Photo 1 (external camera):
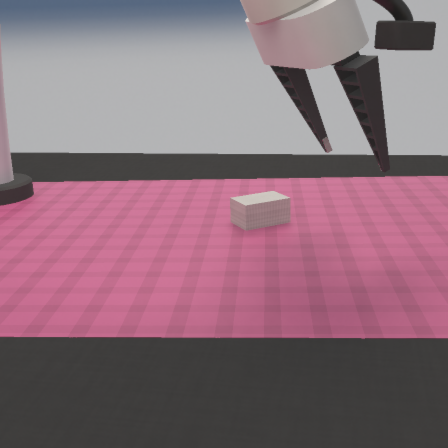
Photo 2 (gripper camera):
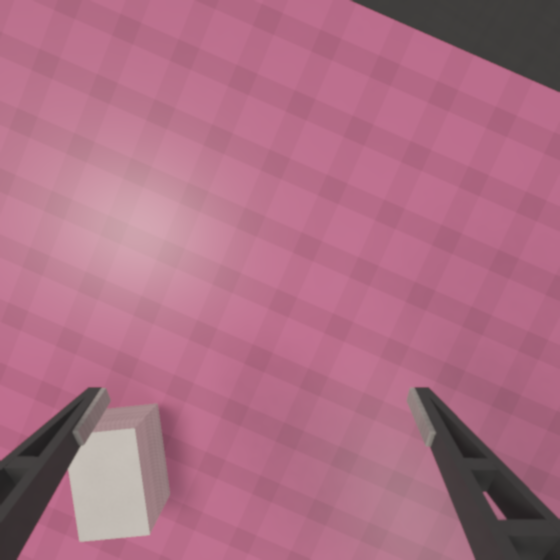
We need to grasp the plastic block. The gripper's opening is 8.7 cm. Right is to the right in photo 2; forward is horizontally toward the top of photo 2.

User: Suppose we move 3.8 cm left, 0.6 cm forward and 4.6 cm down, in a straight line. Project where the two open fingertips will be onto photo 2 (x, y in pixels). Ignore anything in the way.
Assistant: (82, 335) and (278, 335)

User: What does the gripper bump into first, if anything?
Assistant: Nothing
